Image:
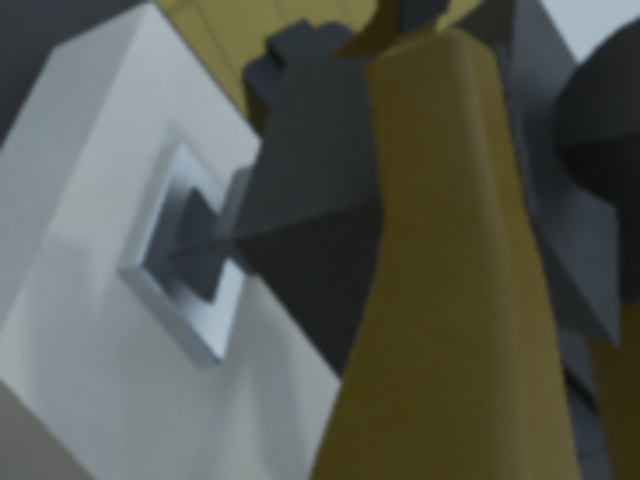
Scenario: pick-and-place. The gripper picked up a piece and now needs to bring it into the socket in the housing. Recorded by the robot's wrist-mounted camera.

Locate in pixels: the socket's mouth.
[201, 247]
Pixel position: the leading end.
[239, 225]
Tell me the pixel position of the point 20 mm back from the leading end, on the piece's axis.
[381, 189]
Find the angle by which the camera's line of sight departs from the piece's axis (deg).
61
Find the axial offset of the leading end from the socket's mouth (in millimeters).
2.7
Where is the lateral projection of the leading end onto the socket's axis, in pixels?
[218, 242]
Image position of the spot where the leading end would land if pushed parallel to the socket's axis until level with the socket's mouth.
[222, 230]
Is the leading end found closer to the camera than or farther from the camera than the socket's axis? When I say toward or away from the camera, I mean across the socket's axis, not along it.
farther
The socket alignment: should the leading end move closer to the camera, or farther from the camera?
closer
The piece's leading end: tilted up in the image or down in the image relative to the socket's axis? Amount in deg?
2° up
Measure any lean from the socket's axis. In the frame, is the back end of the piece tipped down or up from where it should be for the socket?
down
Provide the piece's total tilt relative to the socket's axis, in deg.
2
